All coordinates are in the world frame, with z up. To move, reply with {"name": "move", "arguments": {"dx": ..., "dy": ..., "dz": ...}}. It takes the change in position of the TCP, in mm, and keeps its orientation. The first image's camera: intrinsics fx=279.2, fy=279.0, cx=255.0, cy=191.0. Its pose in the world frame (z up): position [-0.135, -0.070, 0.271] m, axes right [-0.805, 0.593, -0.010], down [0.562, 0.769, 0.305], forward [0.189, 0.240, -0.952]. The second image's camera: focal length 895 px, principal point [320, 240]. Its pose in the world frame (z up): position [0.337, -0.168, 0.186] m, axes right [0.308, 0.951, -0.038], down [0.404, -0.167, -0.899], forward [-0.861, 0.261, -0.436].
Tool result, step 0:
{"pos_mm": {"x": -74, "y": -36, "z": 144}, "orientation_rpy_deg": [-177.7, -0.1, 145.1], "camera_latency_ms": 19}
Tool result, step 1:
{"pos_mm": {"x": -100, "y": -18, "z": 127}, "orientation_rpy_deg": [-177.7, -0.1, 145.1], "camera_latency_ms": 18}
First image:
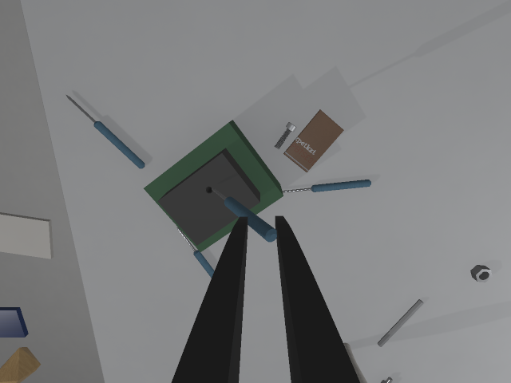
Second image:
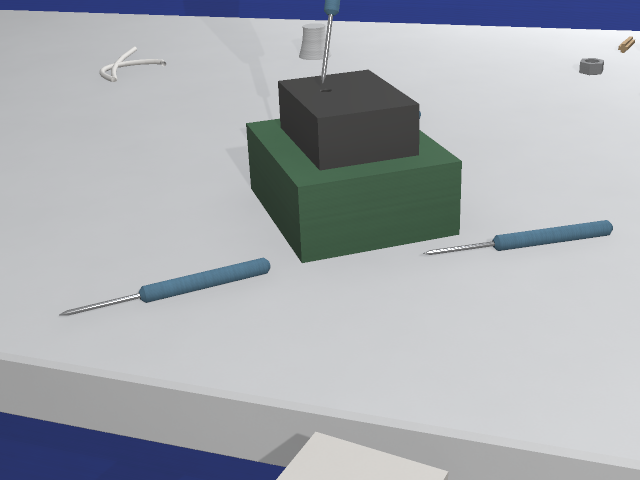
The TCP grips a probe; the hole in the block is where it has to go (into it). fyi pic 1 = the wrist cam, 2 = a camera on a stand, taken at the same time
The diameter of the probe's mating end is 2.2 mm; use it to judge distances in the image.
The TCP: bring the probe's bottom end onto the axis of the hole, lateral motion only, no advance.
{"name": "move", "arguments": {"dx": 4, "dy": 0, "dz": 0}}

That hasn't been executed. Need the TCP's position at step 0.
{"x": -74, "y": -36, "z": 144}
